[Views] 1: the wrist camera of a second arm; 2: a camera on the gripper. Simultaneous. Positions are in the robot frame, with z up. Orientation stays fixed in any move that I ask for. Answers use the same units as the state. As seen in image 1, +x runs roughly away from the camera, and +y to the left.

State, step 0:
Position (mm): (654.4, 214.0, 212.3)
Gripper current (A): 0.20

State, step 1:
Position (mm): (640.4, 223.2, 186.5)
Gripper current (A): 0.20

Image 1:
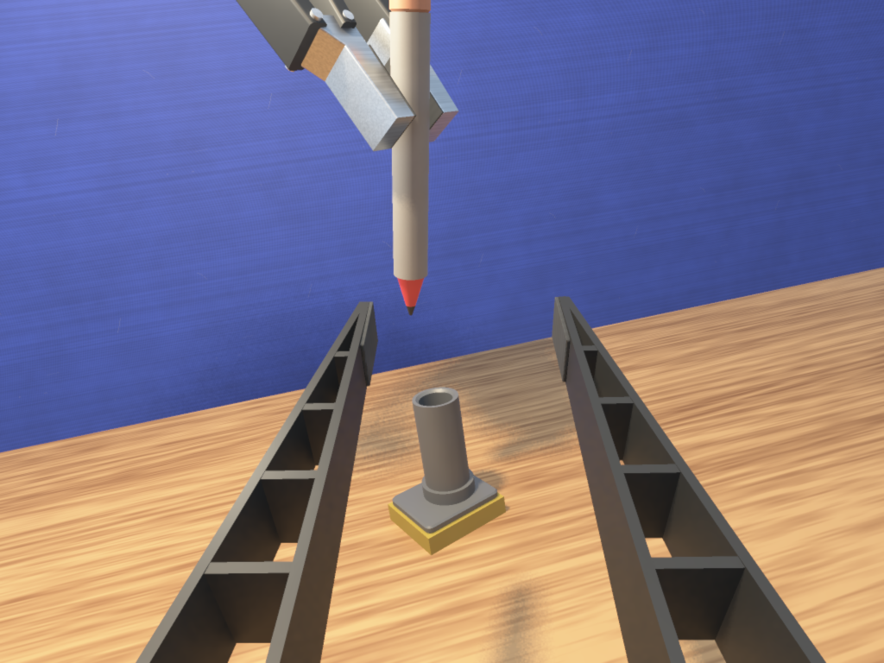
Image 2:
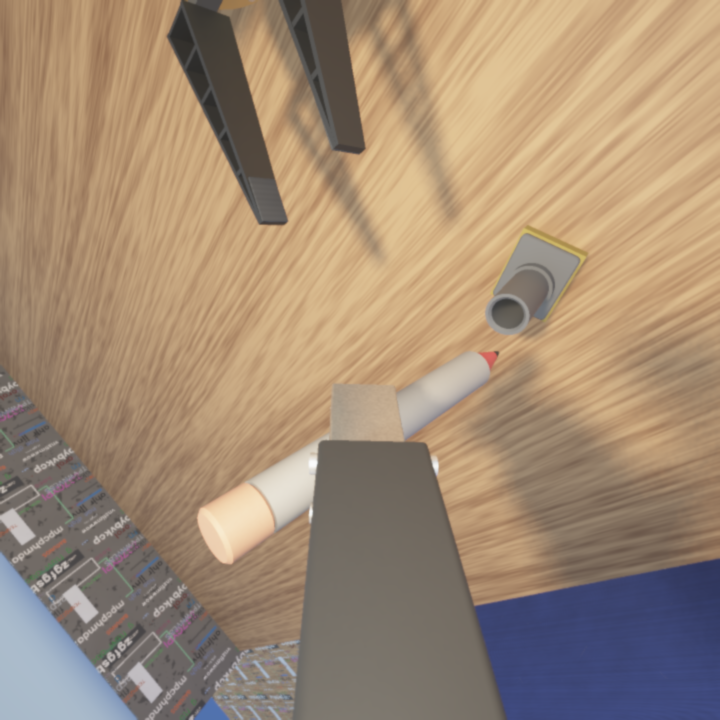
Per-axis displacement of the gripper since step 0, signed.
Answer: (-14.0, 9.2, -25.8)

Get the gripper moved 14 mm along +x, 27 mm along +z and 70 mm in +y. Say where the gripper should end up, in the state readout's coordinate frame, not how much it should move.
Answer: (654.4, 293.2, 213.5)
